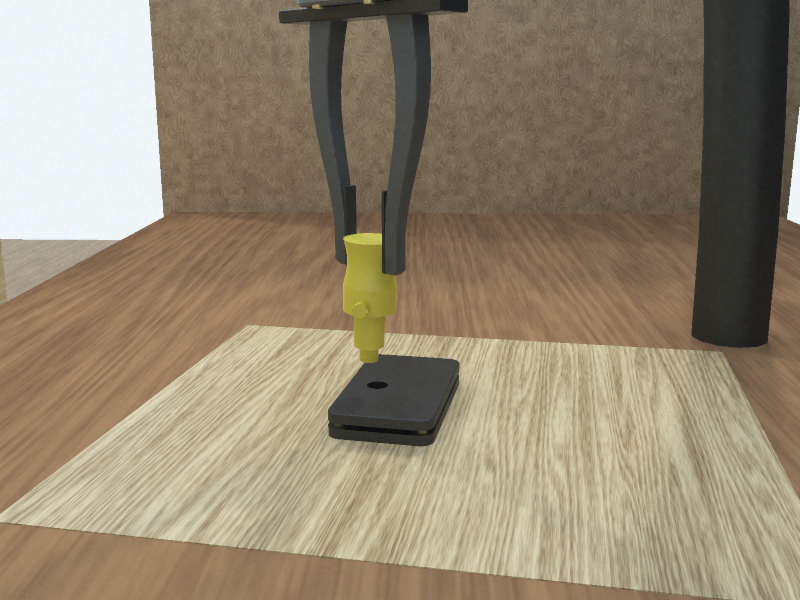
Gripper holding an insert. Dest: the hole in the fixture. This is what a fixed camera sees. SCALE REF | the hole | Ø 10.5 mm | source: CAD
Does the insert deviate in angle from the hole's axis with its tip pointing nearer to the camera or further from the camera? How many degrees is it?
Further, 2°
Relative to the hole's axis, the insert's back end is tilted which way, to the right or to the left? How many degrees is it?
Right, 1°
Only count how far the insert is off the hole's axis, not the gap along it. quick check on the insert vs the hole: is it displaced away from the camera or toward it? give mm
toward the camera, 5.9 mm
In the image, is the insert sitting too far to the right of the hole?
No
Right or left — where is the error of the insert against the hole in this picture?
Left
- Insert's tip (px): [368, 359]
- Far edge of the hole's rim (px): [377, 381]
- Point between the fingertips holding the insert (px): [369, 268]
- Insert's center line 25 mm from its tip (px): [369, 310]
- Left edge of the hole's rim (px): [366, 385]
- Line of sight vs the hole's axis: 70°
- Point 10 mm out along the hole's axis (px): [377, 366]
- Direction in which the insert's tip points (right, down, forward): [-0.03, 0.96, 0.28]
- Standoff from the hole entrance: 15.2 mm
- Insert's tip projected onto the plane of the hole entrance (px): [369, 389]
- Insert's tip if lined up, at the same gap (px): [377, 355]
